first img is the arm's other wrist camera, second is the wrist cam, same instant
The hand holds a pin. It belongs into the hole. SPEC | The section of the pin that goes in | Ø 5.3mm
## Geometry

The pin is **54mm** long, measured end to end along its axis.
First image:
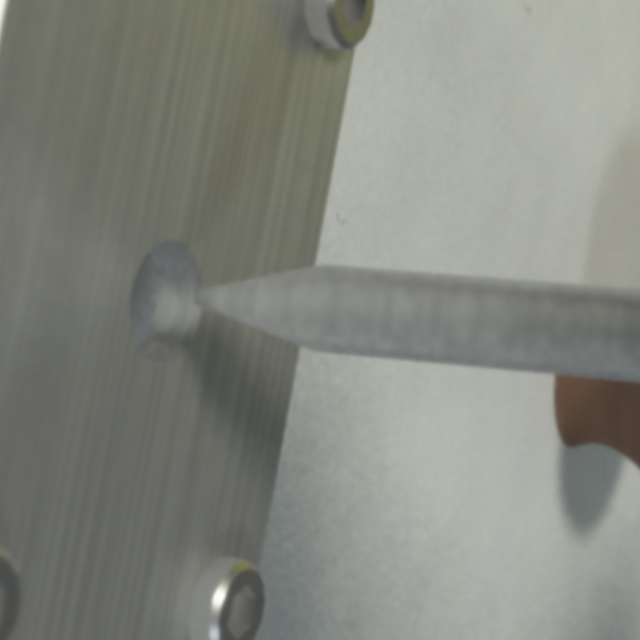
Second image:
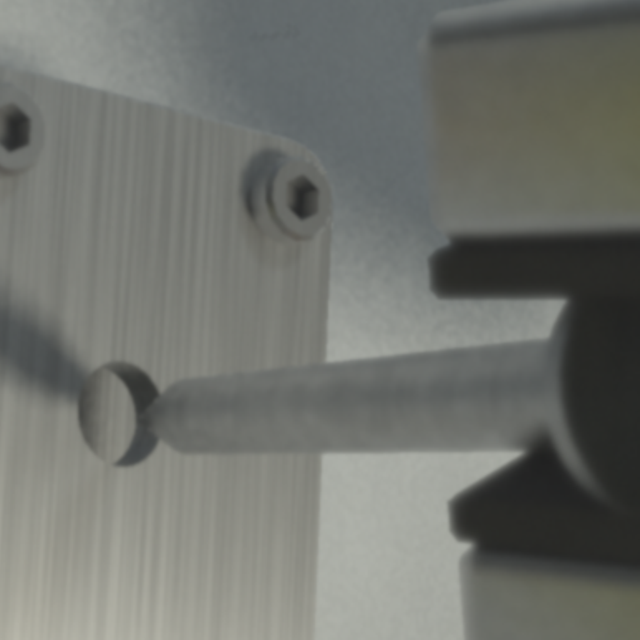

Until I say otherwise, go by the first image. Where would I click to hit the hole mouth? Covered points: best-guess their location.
(167, 302)
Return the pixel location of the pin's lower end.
(196, 297)
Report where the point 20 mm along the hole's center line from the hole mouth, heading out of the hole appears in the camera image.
(462, 340)
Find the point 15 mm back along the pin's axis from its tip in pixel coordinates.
(436, 318)
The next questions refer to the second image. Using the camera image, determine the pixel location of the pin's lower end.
(143, 419)
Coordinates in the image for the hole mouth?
(121, 414)
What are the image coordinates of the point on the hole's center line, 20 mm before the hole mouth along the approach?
(311, 394)
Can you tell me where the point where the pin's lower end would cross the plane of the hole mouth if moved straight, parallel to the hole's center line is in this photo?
(124, 421)
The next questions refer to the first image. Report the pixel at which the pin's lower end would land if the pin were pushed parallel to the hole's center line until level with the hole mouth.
(166, 293)
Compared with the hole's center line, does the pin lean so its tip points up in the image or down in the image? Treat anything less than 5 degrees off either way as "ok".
ok
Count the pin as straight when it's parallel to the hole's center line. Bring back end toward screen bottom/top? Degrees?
Toward screen bottom, 2.1°
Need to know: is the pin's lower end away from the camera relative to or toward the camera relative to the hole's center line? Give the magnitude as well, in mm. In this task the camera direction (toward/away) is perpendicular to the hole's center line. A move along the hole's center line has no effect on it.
0.3 mm toward
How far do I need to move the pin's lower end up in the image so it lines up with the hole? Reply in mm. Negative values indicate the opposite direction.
-0.5
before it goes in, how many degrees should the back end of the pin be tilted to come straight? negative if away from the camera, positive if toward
+13.4°
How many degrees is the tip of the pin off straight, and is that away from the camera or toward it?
13.4°, toward the camera
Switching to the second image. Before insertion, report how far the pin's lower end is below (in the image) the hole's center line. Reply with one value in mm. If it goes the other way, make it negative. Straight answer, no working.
0.6
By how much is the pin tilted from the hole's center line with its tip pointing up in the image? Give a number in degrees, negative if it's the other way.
0.8
